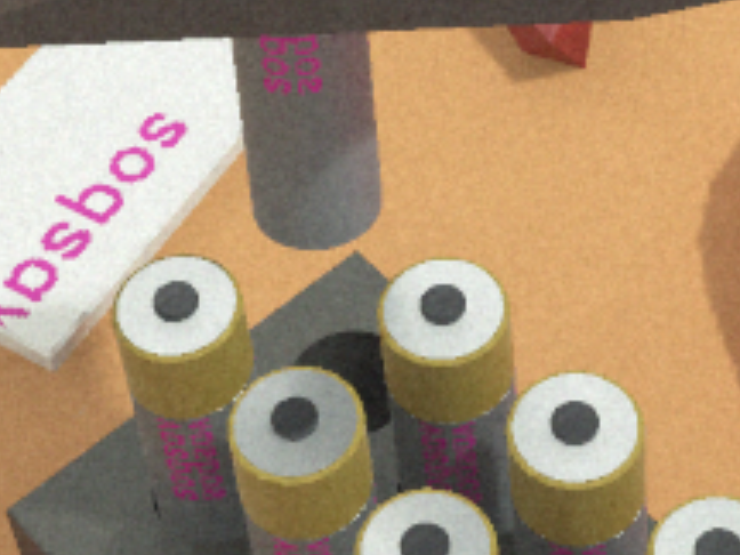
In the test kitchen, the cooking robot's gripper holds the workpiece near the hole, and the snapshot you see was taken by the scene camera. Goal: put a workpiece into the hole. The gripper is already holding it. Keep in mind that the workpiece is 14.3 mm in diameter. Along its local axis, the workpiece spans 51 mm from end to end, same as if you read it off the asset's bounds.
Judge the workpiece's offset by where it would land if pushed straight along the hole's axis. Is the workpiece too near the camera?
Yes
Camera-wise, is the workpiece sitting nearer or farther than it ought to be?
nearer
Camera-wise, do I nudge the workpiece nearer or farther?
farther
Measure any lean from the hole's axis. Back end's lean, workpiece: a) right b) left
a
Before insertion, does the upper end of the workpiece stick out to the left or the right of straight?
right
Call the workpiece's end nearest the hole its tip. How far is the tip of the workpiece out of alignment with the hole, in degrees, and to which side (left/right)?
2 degrees, left
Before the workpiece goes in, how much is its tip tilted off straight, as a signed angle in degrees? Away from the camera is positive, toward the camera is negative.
-7°
